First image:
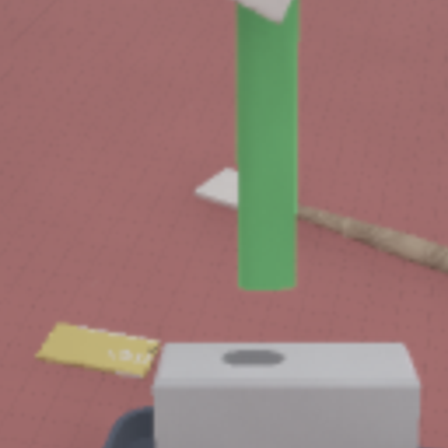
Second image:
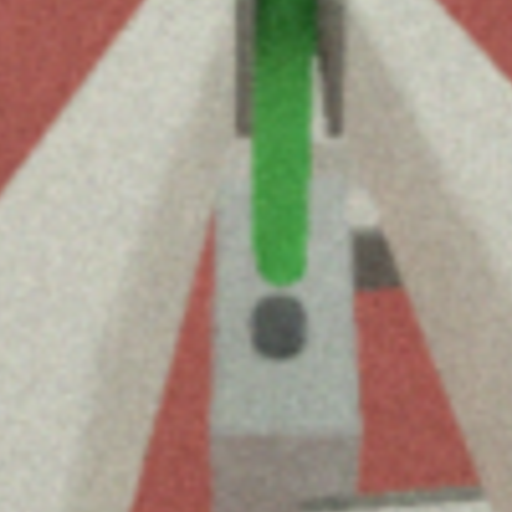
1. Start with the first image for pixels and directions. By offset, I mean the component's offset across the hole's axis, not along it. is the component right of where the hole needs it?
yes
